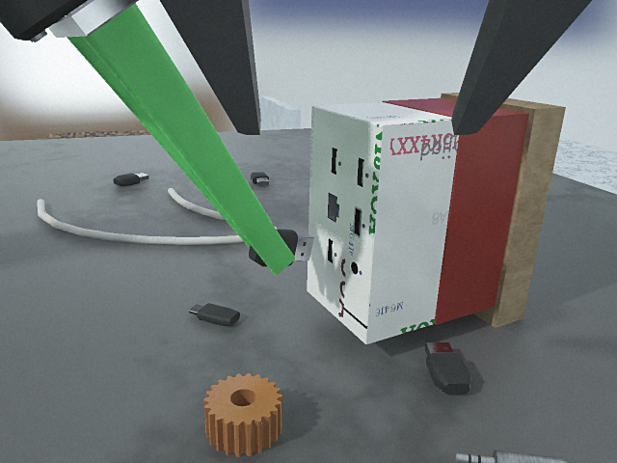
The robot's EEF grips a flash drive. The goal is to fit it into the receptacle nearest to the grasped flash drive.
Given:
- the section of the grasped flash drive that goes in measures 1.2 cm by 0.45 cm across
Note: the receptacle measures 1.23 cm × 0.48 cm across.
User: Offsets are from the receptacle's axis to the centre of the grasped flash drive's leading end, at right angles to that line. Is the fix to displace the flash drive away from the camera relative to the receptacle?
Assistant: Yes
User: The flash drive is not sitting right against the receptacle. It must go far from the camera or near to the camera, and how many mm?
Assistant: Far from the camera, by 2 mm.
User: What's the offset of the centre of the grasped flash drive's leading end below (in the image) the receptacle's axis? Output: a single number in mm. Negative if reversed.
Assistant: -4
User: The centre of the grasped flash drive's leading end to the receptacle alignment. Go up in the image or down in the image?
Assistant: Down
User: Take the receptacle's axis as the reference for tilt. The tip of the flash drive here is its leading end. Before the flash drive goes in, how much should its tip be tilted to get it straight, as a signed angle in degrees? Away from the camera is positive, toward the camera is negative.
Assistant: -16°
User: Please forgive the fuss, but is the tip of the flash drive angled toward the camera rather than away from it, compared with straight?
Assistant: No
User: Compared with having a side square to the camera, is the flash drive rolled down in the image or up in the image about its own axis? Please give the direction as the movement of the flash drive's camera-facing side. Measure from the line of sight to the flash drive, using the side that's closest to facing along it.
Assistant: Down
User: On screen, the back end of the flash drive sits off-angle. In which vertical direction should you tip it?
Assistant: Down
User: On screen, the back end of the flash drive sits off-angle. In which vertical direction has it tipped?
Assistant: Up
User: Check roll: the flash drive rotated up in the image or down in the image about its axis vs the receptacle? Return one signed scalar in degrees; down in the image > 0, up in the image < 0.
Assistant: -2
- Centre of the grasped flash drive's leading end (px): [309, 247]
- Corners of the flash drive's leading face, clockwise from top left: [309, 234], [314, 237], [309, 260], [304, 257]
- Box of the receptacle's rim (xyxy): [327, 238, 333, 263]
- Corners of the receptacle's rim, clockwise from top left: [328, 238], [333, 241], [332, 263], [327, 260]
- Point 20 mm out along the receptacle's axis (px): [295, 257]
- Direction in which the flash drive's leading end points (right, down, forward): [0.75, 0.02, 0.66]
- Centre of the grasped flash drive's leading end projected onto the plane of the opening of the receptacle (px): [330, 243]
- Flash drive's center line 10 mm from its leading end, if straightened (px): [291, 251]
